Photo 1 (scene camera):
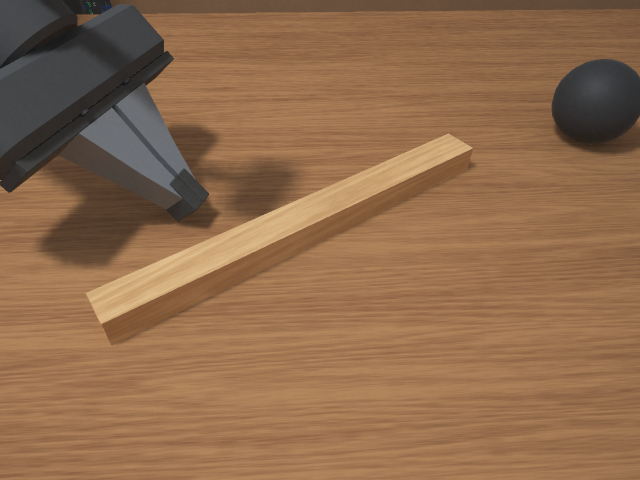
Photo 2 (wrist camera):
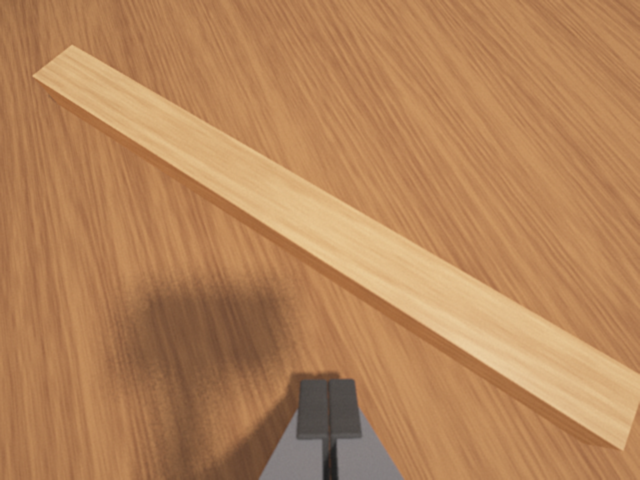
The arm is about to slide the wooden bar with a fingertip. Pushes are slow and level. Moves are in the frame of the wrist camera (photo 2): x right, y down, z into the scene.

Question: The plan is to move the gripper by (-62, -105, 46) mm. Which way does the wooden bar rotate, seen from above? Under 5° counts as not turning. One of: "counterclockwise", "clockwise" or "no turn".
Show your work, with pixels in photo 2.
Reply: The push goes from (328, 406) to (174, 101).
In photo 2, it goes mostly up.
The center of mass is at (283, 209).
The push's line passes left of the center of mass.
Pushing up, left of the center of mass, turns it clockwise.
Answer: clockwise

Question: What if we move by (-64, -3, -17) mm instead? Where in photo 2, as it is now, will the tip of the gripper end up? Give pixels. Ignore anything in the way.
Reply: (68, 423)
